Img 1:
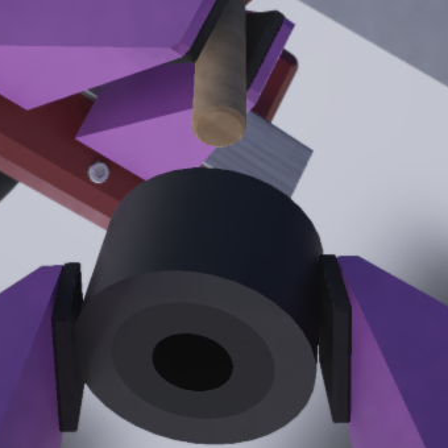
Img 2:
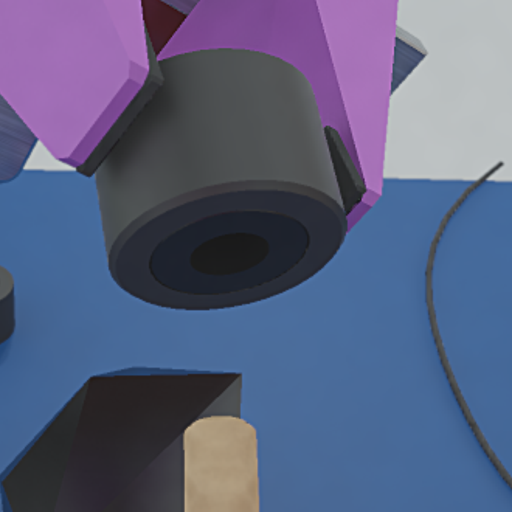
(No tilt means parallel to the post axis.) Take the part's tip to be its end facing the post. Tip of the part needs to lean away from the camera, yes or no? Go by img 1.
No

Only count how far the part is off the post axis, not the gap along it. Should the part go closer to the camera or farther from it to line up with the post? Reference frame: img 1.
Closer

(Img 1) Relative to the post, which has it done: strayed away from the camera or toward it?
away

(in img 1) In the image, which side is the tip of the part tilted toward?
Right

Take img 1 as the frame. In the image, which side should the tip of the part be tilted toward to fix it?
Left

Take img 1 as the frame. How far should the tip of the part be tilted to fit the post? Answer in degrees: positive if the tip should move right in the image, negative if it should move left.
-7°
